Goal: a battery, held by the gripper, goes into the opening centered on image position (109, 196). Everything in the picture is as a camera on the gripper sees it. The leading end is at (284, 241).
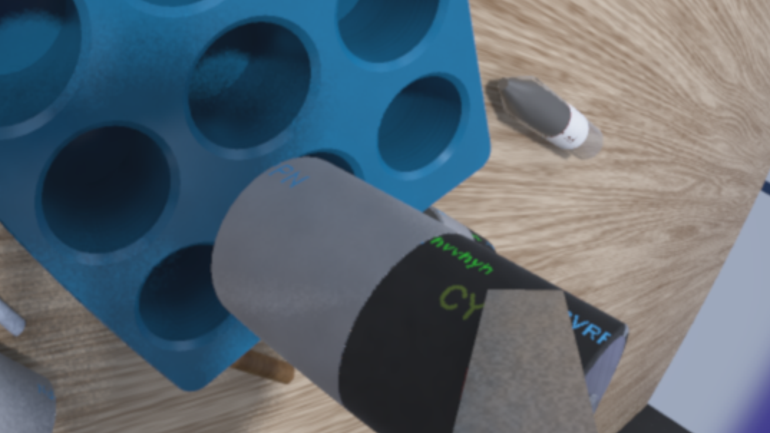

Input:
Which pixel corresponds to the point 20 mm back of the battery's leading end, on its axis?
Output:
(359, 292)

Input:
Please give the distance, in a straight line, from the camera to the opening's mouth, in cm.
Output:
14.5 cm

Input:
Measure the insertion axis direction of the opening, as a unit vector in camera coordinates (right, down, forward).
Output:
[-0.70, -0.55, 0.46]

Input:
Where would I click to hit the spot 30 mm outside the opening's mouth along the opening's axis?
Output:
(140, 265)

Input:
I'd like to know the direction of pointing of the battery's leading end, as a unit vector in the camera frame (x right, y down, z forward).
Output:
[-0.82, -0.46, 0.35]

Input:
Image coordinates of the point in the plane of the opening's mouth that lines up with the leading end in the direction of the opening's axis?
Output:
(201, 141)

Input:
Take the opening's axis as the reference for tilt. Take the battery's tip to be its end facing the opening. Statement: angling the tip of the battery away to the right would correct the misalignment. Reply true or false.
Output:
true

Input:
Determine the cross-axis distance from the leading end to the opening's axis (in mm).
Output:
26.1
